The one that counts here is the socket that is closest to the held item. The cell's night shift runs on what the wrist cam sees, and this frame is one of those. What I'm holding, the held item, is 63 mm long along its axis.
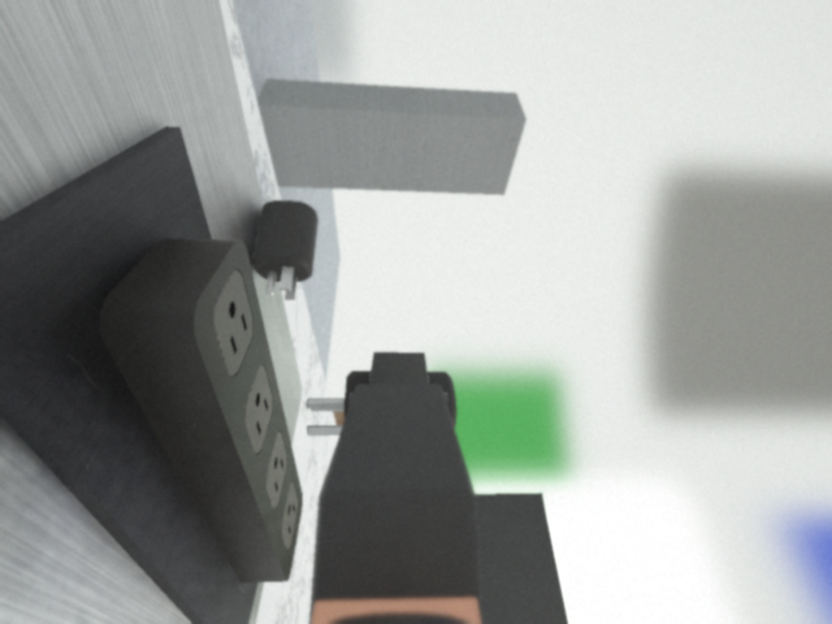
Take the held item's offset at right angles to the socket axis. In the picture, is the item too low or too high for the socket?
It's too low in the picture.

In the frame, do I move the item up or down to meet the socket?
up

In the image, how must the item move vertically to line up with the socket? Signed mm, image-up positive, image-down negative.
+1.2 mm
